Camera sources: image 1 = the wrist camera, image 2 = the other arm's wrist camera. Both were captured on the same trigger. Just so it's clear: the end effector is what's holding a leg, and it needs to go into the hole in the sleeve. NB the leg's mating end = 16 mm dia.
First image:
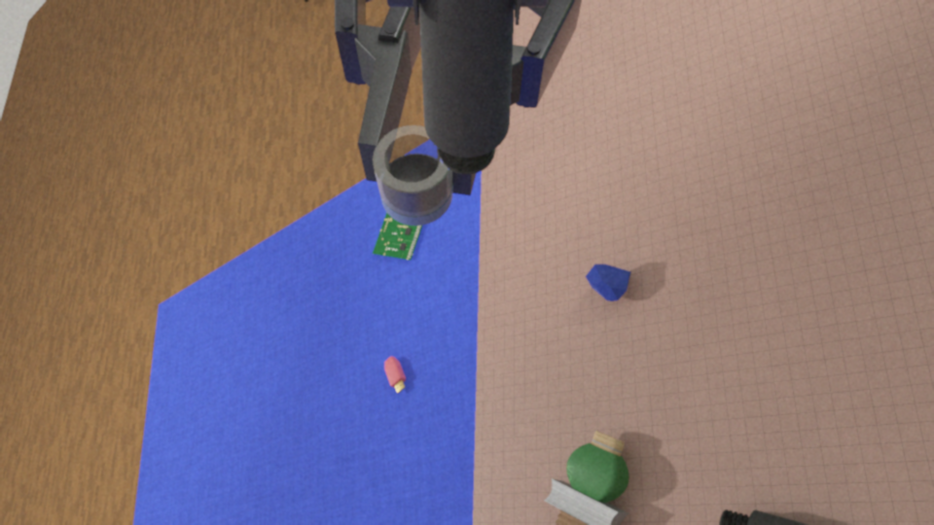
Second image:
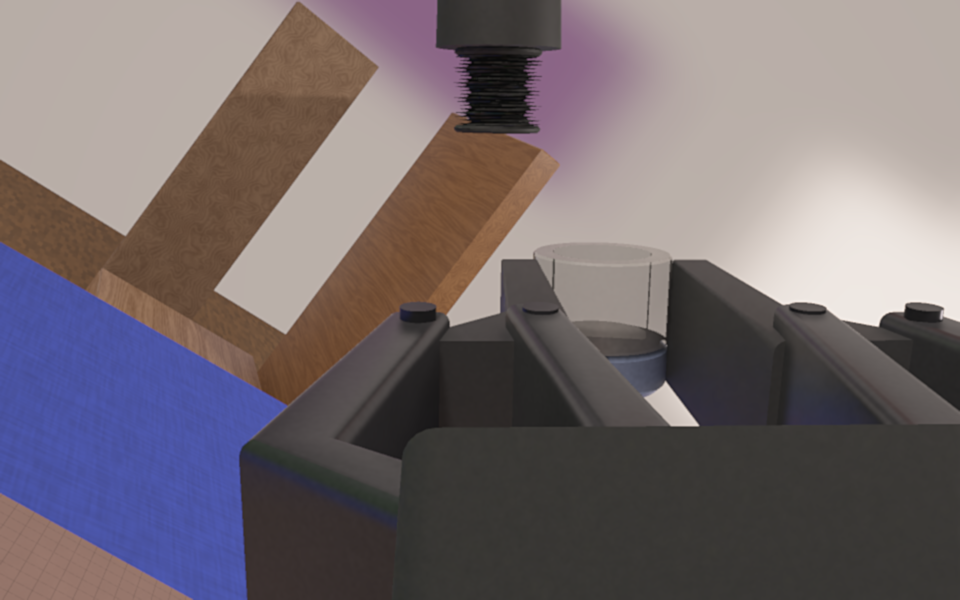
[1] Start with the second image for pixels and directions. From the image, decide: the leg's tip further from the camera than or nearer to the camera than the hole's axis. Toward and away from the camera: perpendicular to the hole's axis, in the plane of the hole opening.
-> Further
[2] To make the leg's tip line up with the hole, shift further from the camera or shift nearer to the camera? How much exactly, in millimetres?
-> Nearer, 4.9 mm
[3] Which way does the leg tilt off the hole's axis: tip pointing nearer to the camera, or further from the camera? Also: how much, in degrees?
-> 0 deg
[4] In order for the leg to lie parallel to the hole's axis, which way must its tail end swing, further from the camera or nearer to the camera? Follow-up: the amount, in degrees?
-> 0 deg
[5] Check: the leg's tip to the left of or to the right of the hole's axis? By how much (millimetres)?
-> Left, 19.2 mm
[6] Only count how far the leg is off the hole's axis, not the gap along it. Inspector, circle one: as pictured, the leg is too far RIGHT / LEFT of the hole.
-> Left
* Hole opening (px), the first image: (412, 158)
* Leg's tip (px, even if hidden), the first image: (467, 151)
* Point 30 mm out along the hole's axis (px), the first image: (403, 98)
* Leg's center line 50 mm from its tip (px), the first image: (467, 22)
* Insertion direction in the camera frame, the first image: [0.00, 0.39, 0.92]
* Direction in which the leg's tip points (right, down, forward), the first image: [0.00, 0.39, 0.92]
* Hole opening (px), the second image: (602, 252)
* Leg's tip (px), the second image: (497, 132)
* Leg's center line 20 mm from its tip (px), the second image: (499, 15)
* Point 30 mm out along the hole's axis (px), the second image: (609, 77)
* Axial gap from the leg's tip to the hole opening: 20.3 mm
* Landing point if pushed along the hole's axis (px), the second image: (495, 245)
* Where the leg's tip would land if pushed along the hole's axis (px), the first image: (467, 187)
